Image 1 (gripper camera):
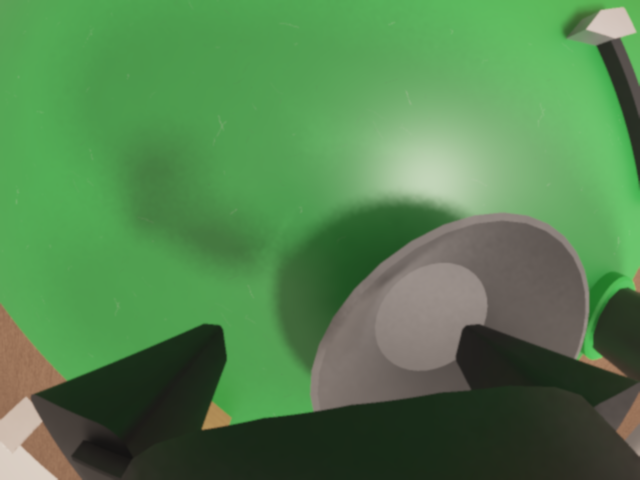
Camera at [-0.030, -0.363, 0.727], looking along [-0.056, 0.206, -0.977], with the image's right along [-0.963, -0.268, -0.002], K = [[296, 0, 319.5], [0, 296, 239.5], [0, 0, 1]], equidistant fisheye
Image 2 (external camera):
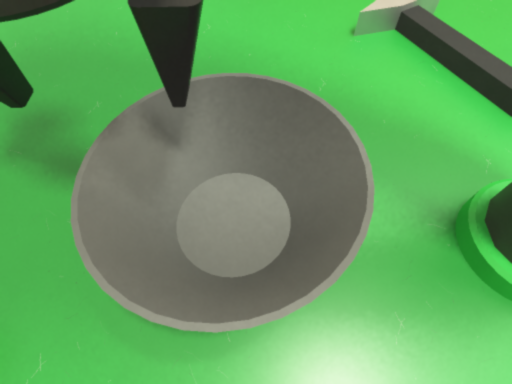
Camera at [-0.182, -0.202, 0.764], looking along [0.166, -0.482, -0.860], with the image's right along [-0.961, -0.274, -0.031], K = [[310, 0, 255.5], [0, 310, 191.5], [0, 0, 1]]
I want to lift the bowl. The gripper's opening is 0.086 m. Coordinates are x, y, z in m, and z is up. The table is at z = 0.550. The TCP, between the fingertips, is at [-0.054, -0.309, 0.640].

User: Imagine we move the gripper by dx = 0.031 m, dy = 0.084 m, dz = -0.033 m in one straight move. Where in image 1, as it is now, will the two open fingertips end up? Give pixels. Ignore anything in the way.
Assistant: [177, 406] and [319, 421]

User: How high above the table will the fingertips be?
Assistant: 0.056 m

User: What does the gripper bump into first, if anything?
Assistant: The bowl

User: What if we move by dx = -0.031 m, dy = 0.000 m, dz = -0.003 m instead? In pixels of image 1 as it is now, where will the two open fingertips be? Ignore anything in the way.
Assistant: [310, 361] and [511, 347]

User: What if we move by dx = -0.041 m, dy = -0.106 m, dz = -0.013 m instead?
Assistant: [416, 86] and [580, 125]

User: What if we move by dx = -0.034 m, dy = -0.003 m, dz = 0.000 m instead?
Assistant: [317, 361] and [521, 345]

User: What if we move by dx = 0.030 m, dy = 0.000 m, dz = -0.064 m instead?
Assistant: [209, 267] and [363, 271]
